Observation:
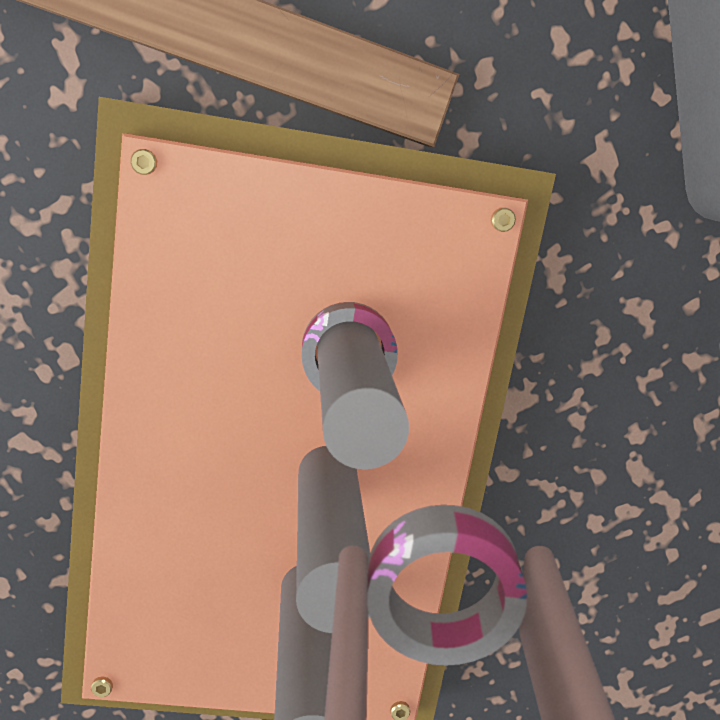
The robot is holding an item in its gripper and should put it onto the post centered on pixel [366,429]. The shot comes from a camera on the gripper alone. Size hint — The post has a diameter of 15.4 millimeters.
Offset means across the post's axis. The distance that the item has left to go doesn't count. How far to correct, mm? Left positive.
6 mm

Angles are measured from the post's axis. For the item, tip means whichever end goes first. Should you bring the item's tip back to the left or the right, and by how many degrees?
The left, 6.5°

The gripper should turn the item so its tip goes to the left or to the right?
So the tip goes to the left.

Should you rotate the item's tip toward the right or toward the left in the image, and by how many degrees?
Toward the left, 6.5°

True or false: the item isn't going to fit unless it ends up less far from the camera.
True

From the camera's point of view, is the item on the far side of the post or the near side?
The far side

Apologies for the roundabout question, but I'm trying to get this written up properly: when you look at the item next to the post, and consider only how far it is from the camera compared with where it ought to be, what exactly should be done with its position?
Move it closer to the camera

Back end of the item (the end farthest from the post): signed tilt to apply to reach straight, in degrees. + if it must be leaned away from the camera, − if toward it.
-2.1°

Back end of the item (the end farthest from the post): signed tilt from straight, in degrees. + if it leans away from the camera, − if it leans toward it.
2.1°

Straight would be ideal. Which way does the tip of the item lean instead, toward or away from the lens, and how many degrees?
Toward the lens, 2.1°
